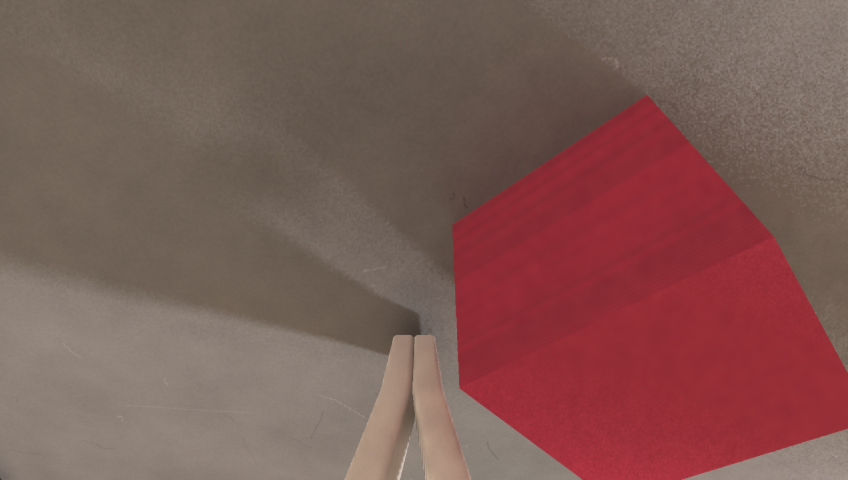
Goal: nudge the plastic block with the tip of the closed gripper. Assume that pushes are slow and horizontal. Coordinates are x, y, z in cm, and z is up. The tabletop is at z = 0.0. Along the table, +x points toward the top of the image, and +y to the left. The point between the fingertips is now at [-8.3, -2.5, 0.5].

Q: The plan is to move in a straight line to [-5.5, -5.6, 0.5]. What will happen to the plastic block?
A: It slides along with almost no turn.
